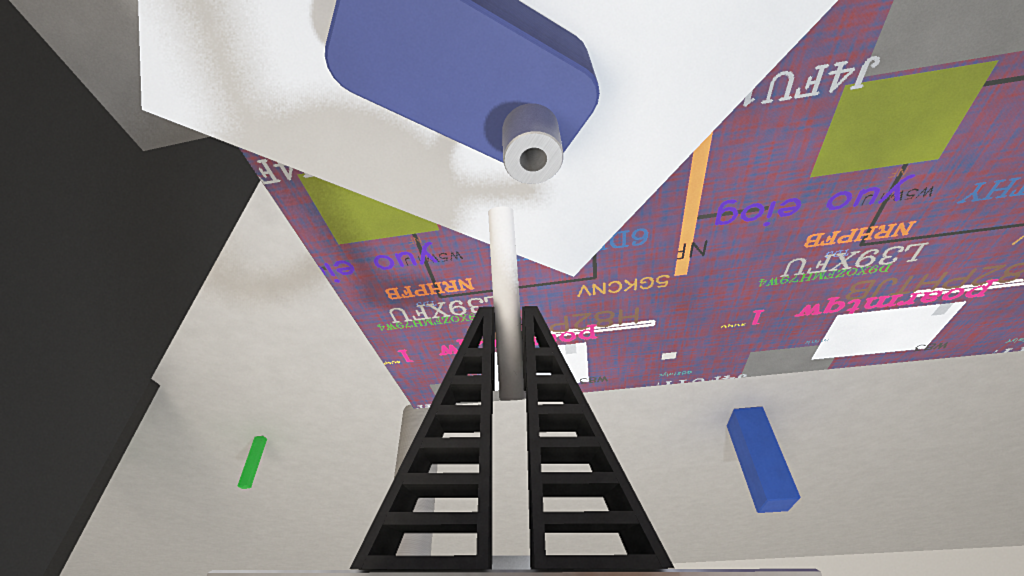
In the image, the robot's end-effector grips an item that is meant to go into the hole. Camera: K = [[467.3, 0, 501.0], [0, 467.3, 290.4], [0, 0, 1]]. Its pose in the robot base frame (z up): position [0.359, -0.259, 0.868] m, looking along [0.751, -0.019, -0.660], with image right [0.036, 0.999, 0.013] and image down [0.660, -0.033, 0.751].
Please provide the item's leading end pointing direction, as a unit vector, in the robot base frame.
[-0.52, -0.03, -0.85]

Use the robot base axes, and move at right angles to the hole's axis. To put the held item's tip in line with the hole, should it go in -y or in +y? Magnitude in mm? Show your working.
Move right ≈ 9.7 mm, along [-0.03, 1.00, 0.00]
Move away from the camera ≈ -13.4 mm, along [1.00, 0.03, 0.00]
y: 9.7 × 1.0 + -13.4 × 0.03 = 9.3 mm
=> +y, 9.3 mm

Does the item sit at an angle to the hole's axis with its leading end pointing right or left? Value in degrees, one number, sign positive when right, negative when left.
-1

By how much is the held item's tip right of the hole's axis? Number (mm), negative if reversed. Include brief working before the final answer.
Leading end at (500, 211), hole at (533, 159)
Gap along the axis ≈ 3.9 mm
Pushed straight in, it lands at (500, 202)
Its miss has a component of 35.2 px left
Scale that way ≈ 3.61 px/mm
Offset = 35.2 / 3.61 = 9.8 mm
=> -9.8

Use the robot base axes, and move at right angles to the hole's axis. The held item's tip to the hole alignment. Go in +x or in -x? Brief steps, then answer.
Move right ≈ 9.7 mm, along [-0.03, 1.00, 0.00]
Move away from the camera ≈ -13.4 mm, along [1.00, 0.03, 0.00]
x: 9.7 × -0.03 + -13.4 × 1.0 = -13.7 mm
=> -x

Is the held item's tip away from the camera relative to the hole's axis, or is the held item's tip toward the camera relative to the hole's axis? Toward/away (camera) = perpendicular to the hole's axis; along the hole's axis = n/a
away

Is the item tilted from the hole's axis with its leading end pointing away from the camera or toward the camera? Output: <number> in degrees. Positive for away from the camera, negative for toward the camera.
-32

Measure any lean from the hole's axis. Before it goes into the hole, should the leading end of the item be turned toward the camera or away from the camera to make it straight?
away

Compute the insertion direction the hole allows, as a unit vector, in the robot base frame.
[0.00, 0.00, -1.00]
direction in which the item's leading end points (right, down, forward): [-0.06, -0.98, 0.17]
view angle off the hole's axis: 33°
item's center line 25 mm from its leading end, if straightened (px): (501, 275)
